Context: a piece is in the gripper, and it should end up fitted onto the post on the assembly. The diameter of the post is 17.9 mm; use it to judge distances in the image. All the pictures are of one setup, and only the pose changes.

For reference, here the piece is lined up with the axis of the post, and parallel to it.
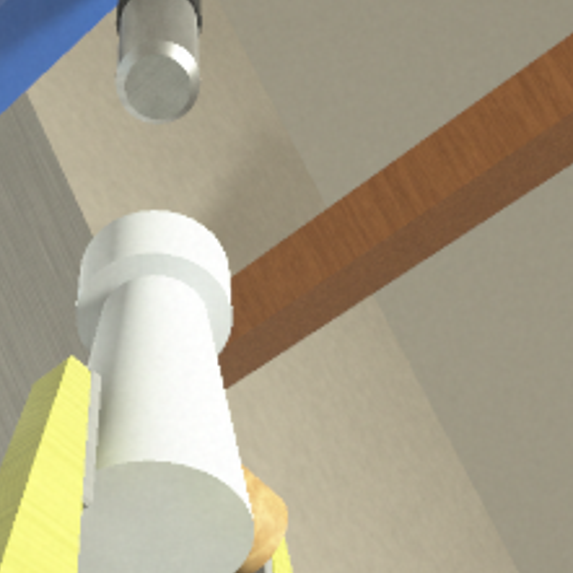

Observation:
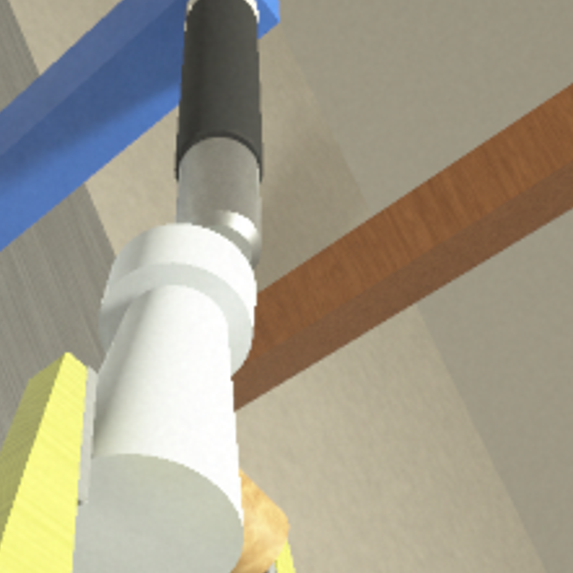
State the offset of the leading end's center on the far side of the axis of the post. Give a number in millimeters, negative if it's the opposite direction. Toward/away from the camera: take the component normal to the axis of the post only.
-17.5

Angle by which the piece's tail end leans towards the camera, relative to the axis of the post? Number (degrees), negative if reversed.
3.5

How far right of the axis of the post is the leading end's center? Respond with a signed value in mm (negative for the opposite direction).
-6.2

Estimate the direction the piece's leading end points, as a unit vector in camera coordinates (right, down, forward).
[0.10, -0.68, 0.72]

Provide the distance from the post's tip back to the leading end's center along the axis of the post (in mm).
37.5

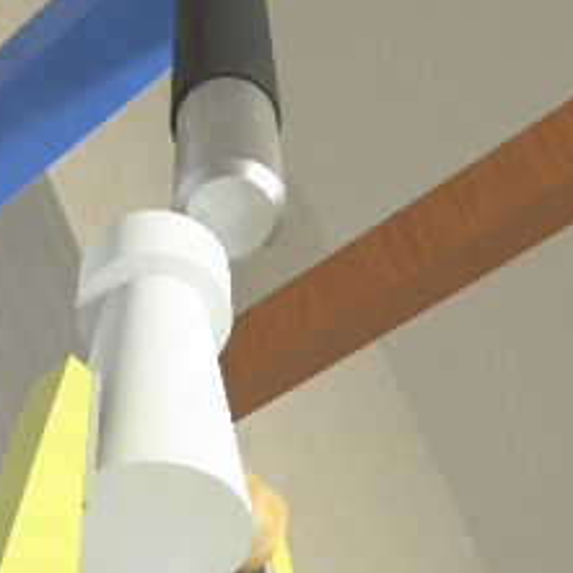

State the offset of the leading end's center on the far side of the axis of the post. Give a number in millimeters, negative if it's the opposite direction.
10.1

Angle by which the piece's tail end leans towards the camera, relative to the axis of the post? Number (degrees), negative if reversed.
-1.4

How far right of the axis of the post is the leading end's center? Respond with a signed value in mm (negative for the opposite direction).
-11.9

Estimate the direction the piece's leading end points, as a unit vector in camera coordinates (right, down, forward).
[0.00, -0.72, 0.69]

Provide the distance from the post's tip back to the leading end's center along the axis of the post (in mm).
0.5

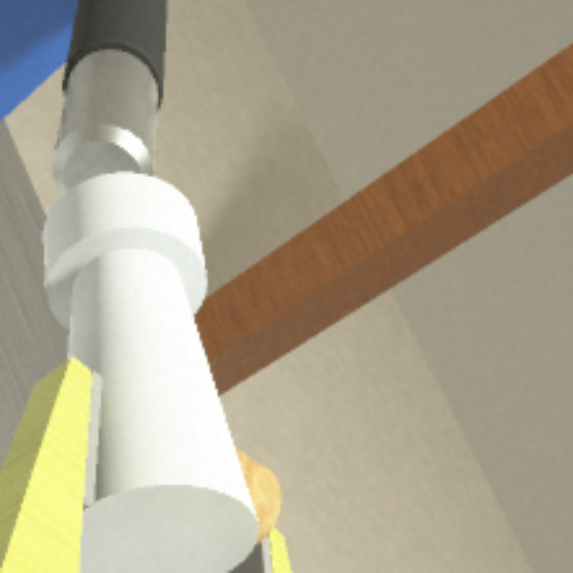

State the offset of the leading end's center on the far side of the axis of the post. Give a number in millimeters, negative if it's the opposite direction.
-4.7

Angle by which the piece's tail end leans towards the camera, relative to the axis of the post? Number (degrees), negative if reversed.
-8.3

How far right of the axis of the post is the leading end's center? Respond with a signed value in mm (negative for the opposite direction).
4.0

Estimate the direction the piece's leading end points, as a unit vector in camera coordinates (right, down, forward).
[-0.11, -0.83, 0.55]

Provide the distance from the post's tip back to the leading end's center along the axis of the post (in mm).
24.5

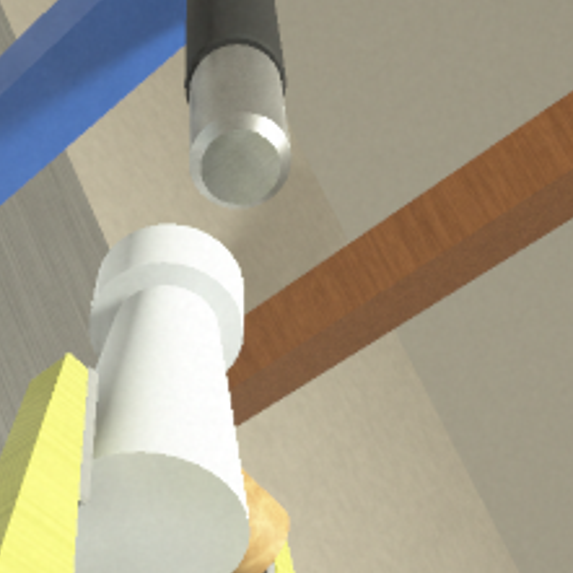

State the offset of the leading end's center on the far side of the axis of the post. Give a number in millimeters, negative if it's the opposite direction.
9.4

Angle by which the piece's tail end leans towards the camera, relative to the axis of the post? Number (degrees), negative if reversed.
2.2

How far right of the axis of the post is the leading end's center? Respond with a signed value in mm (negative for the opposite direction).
-12.2

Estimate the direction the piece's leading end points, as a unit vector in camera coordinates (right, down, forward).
[0.05, -0.68, 0.73]

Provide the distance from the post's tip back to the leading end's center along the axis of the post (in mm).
23.5

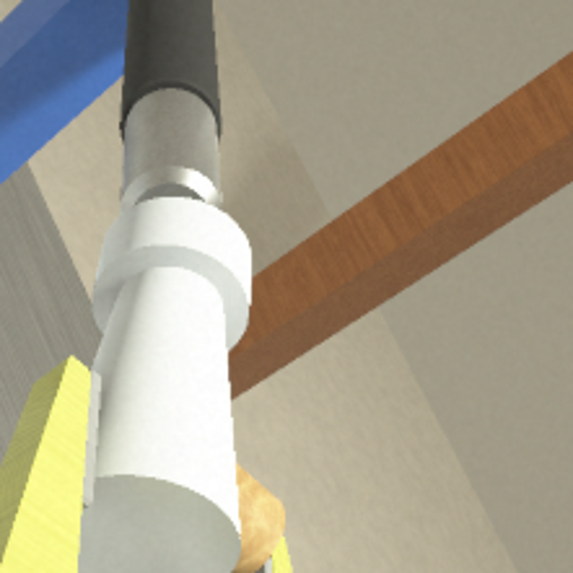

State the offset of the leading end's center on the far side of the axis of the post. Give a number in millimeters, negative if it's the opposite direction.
-2.3

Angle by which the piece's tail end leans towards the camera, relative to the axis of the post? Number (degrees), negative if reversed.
-4.5

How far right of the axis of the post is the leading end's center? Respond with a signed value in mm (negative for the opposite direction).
0.9

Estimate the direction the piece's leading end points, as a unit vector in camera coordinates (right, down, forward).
[0.09, -0.77, 0.63]

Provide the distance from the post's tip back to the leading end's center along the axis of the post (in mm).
16.3

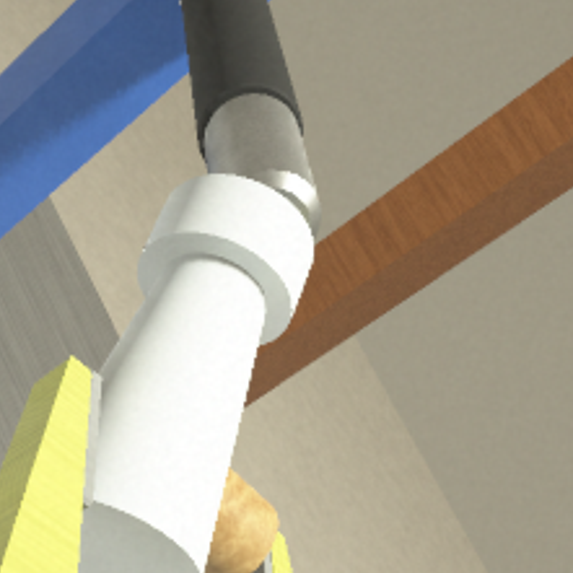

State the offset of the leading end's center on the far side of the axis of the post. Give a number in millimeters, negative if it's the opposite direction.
-6.7

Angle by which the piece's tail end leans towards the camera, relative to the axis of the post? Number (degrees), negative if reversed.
-12.1

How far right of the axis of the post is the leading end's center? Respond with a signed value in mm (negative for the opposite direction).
-5.1

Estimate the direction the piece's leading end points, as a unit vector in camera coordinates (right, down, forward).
[0.33, -0.83, 0.45]

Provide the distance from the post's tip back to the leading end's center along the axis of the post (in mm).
12.1

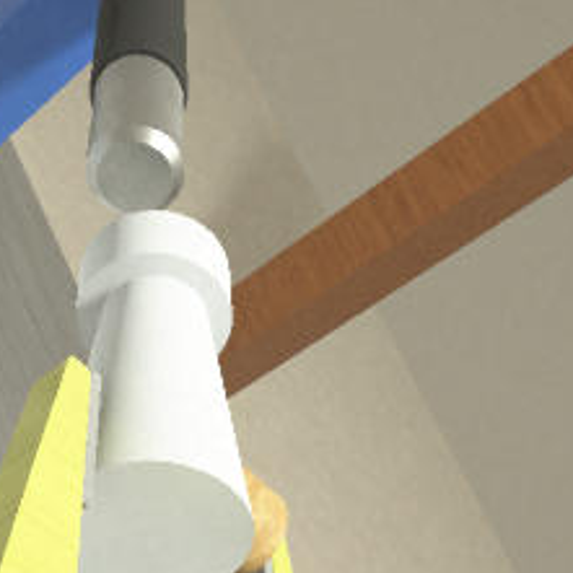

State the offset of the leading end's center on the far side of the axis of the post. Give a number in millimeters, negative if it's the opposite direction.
2.2

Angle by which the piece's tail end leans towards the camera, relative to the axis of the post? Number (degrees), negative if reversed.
-0.1

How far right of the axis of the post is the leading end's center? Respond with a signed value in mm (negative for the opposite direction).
3.9

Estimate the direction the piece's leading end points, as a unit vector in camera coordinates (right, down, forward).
[0.00, -0.72, 0.69]

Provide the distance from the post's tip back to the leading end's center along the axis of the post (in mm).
27.6
